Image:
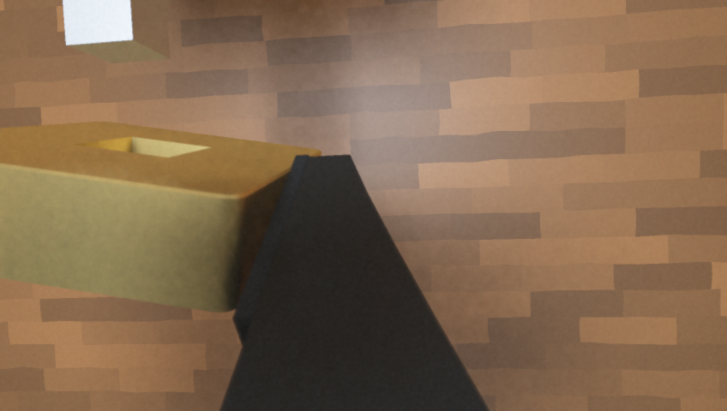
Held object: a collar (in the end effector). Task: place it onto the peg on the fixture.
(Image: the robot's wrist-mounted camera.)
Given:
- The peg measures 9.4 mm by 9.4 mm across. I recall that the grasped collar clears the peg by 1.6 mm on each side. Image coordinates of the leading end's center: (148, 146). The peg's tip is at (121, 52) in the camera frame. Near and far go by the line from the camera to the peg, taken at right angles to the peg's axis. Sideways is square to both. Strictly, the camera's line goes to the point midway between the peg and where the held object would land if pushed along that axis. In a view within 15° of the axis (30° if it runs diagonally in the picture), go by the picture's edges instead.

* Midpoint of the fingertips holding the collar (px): (160, 189)
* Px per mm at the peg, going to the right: 8.0
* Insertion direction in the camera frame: [-0.04, -1.00, -0.04]
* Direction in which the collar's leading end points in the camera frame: [0.12, -0.97, -0.23]
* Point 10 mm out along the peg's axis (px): (126, 123)
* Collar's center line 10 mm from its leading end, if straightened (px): (152, 218)
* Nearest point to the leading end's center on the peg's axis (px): (127, 148)
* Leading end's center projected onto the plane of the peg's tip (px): (141, 46)
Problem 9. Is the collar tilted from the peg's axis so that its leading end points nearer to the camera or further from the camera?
Nearer
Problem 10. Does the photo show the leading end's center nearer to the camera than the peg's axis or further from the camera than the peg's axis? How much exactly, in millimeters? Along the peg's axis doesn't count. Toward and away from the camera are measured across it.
4 mm nearer
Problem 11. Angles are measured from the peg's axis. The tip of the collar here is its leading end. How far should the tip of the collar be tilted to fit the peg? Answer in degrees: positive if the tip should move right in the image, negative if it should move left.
-3°
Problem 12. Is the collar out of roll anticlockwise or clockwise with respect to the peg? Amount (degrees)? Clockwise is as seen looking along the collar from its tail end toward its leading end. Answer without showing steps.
0 degrees
